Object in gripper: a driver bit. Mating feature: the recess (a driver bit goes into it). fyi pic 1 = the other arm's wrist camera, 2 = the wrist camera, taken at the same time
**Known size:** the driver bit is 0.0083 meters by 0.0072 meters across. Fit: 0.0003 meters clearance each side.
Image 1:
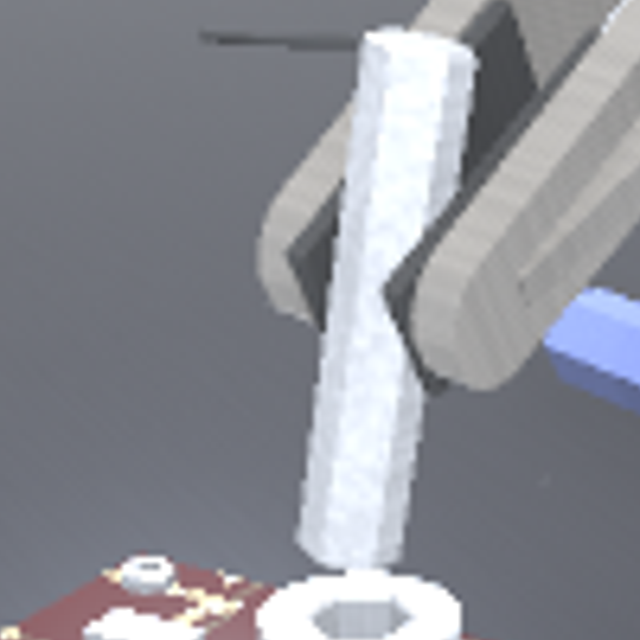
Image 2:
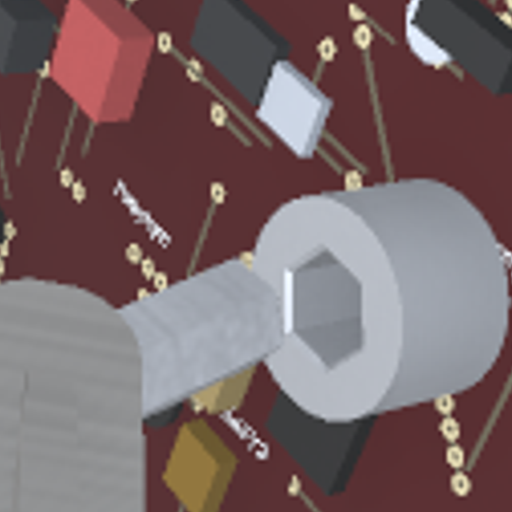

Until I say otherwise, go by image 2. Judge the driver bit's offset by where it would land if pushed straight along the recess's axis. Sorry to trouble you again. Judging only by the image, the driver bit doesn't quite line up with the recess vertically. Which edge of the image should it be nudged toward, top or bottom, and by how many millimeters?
Bottom, 1.0 mm
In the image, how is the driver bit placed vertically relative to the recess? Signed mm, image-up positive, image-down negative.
+1.0 mm
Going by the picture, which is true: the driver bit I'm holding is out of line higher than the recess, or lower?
higher
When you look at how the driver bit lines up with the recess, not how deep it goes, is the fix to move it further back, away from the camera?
No
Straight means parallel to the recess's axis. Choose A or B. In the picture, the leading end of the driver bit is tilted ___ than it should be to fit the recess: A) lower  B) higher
B
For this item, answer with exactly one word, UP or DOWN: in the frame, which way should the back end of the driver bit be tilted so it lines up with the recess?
UP
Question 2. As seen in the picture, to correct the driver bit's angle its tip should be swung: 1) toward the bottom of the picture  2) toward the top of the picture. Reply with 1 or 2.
1
